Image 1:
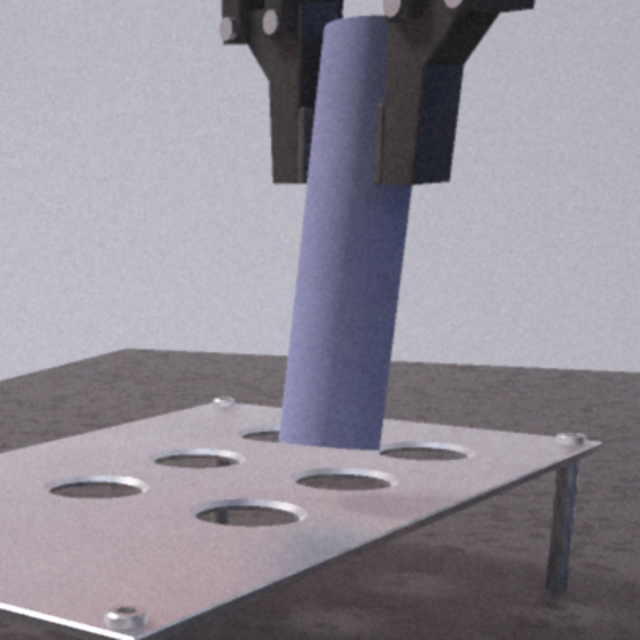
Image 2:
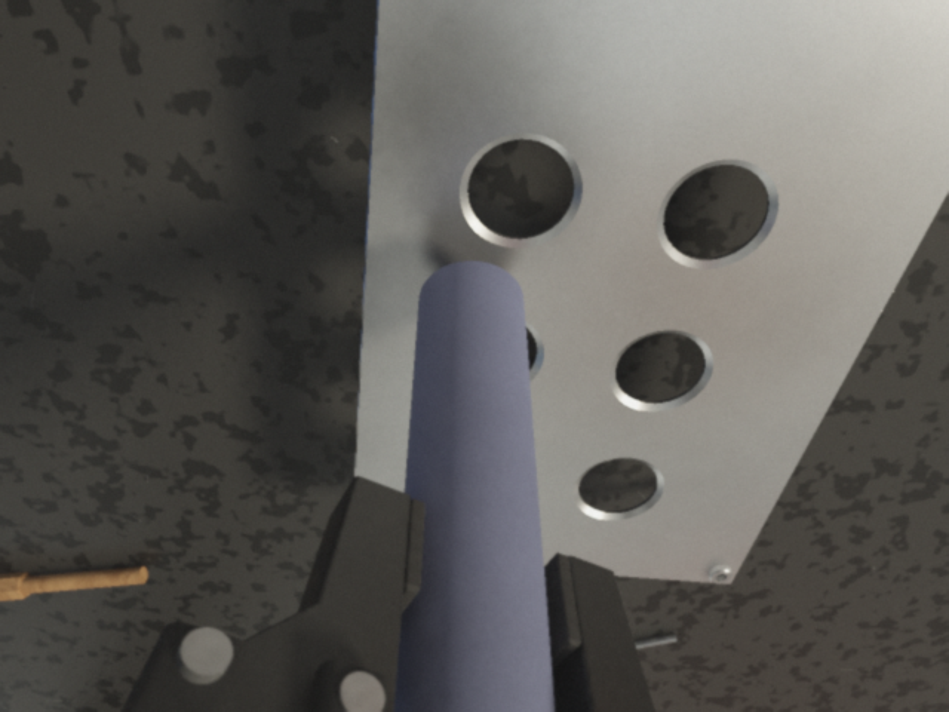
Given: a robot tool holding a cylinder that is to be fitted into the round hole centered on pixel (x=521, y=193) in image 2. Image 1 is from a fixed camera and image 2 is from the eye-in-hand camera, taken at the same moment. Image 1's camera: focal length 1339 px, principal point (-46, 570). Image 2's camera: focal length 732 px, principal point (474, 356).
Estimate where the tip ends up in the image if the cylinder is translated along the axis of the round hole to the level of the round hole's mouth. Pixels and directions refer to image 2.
(470, 271)
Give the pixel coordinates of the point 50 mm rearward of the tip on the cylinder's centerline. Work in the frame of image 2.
(471, 533)
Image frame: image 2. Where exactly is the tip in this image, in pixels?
(471, 302)
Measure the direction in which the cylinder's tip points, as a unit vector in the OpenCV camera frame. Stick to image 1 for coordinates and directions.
[-0.07, 0.98, 0.16]
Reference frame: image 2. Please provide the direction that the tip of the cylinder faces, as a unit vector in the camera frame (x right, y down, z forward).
[0.00, -0.72, 0.70]
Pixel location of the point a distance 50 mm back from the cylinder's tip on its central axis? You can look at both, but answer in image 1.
(358, 193)
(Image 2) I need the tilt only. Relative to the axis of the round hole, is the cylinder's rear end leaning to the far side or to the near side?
Far side
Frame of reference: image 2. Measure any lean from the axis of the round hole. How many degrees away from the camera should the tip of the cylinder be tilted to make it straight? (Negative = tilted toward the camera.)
9°
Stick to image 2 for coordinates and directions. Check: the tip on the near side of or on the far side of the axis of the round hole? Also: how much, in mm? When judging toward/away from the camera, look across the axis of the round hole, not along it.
Far side, 16.2 mm
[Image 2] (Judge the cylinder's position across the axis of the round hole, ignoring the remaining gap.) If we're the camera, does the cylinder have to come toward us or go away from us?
toward us
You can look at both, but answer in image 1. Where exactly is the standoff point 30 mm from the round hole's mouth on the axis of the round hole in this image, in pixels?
(252, 362)
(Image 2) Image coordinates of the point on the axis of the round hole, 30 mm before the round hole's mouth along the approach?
(533, 273)
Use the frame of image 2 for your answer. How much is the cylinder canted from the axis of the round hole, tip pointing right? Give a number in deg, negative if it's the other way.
1
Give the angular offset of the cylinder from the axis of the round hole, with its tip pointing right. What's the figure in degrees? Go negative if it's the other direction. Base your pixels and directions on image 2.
1
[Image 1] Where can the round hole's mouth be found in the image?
(247, 512)
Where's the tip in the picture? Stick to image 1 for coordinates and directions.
(328, 445)
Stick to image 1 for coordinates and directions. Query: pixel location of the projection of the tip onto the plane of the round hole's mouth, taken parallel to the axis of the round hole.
(326, 500)
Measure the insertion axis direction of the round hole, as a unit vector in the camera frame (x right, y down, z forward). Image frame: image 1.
[0.03, 0.96, 0.28]
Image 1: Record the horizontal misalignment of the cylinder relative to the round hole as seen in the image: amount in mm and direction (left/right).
15.5 mm right
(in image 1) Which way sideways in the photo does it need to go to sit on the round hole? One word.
left
